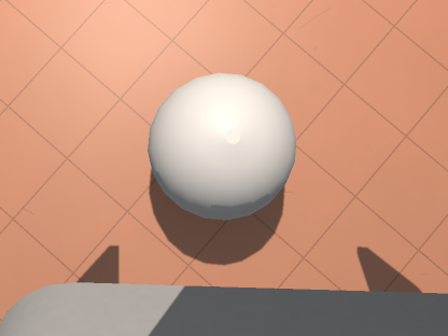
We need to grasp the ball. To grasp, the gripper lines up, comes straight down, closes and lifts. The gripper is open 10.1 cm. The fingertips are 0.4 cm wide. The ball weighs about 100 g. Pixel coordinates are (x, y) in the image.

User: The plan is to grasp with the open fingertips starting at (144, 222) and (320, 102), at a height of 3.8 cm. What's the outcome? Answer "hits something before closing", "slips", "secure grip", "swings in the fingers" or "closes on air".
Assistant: secure grip
